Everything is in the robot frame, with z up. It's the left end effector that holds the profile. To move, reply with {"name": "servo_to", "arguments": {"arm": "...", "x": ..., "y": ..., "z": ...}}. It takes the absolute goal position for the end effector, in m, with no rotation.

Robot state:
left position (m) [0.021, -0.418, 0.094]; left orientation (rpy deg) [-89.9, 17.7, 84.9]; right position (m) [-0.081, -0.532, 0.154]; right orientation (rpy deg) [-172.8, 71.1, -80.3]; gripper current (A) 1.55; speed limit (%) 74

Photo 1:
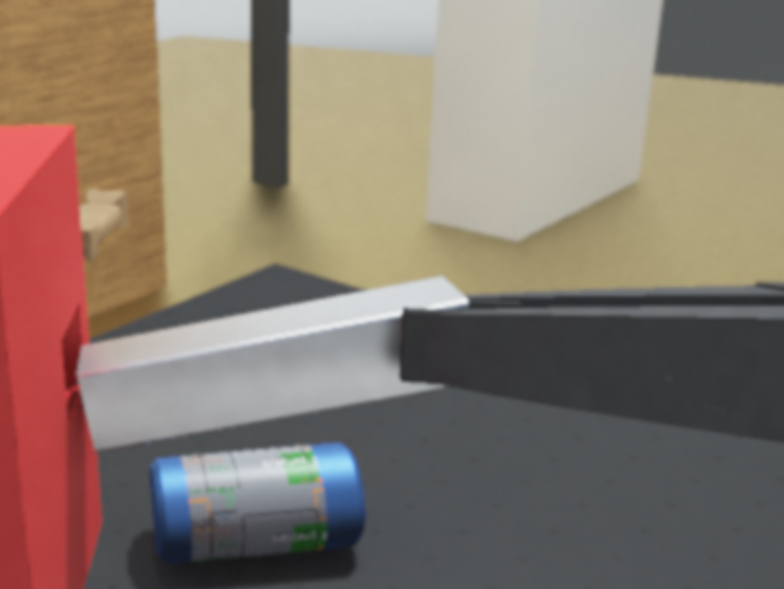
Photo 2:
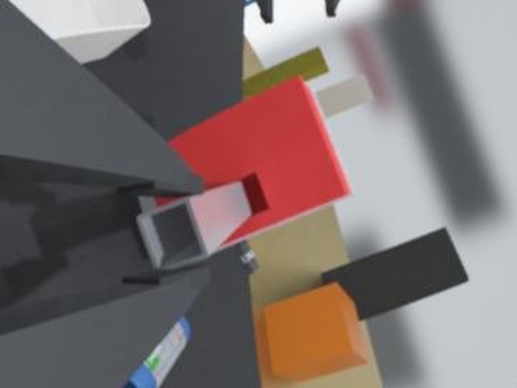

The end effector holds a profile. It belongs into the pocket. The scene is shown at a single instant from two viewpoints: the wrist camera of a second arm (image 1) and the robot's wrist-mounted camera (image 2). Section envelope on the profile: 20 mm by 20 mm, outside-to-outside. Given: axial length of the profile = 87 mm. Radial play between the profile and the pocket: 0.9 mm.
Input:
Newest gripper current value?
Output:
1.55 A
